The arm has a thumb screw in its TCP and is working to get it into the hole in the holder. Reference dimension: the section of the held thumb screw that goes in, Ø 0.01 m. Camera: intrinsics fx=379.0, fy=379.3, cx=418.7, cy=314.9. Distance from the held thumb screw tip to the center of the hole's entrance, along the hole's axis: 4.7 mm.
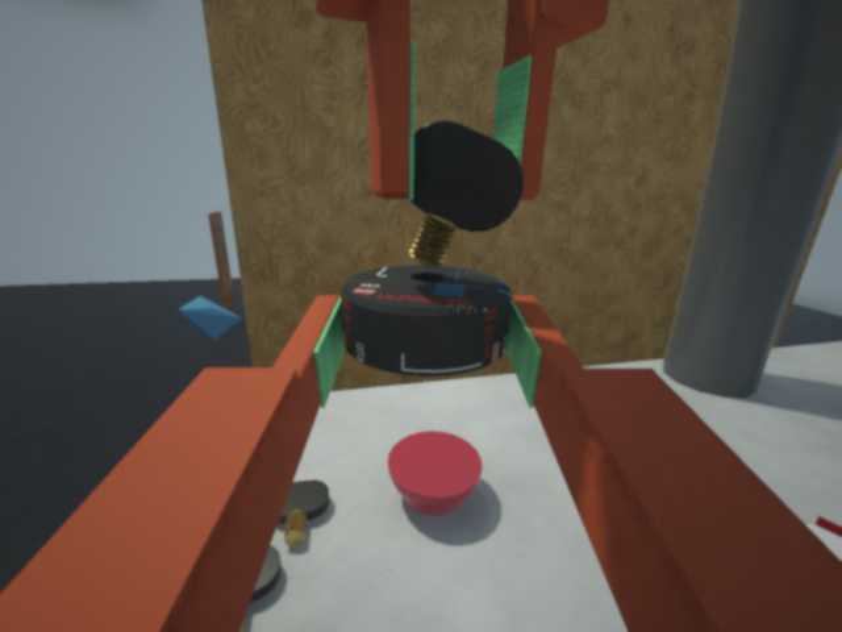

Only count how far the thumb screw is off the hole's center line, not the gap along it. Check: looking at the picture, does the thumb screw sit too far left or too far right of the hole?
Too far left

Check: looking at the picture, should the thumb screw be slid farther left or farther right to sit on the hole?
Farther right

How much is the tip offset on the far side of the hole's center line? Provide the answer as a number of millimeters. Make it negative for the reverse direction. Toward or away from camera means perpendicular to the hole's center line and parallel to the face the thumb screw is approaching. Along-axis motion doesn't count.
-0.3

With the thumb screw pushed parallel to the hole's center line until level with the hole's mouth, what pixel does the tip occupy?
[423, 277]

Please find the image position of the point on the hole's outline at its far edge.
[428, 272]

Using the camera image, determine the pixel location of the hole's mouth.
[428, 277]

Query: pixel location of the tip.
[424, 260]

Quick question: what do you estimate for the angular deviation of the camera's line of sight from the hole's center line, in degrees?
76°

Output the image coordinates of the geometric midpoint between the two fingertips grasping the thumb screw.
[454, 198]

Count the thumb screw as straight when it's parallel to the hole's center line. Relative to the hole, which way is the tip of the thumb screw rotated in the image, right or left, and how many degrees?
Left, 22 degrees

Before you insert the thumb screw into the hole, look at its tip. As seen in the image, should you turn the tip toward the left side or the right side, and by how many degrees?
The right side, 22 degrees

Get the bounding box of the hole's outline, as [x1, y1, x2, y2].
[410, 272, 447, 281]

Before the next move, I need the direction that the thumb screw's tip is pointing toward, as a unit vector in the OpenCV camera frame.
[-0.39, 0.84, 0.37]

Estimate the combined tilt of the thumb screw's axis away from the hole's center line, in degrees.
22°

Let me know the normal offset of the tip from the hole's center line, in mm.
1.4 mm
